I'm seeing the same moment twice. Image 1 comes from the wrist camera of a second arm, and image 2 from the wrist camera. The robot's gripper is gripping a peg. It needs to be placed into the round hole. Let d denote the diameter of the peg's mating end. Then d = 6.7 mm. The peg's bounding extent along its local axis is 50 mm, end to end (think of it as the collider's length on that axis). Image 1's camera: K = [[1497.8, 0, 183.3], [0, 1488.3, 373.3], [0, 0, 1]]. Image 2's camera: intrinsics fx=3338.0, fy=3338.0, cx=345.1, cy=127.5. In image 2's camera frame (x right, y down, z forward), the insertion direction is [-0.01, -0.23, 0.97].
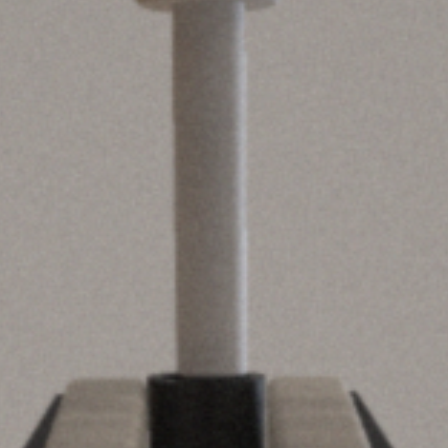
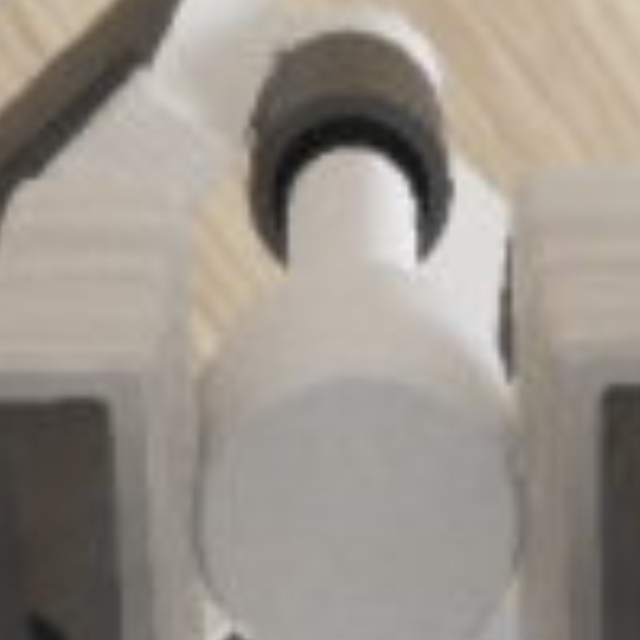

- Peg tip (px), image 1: x=211, y=375
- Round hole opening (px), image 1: x=206, y=376
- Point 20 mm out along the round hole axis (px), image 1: x=204, y=164
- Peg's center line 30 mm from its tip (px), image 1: x=208, y=53
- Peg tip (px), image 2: x=350, y=207
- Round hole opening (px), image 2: x=350, y=192
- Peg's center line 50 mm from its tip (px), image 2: x=358, y=523
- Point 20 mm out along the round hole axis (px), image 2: x=353, y=295
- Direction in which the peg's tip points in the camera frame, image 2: [-0.01, -0.23, 0.97]
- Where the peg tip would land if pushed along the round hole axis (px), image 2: x=350, y=206
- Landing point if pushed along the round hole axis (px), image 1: x=211, y=377
